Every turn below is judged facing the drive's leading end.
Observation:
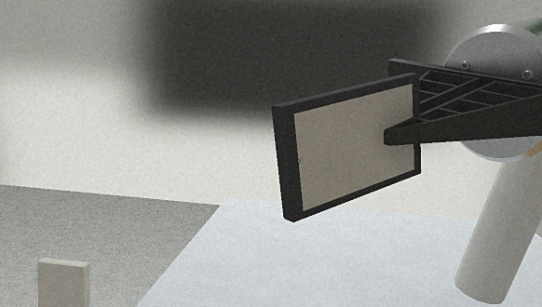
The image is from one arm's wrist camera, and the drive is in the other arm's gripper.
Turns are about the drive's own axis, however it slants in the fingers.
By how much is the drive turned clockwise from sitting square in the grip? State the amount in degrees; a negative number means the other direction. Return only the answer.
-7

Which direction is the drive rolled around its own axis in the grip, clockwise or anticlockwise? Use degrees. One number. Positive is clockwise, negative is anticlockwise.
-7

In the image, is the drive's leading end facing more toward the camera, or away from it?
Toward
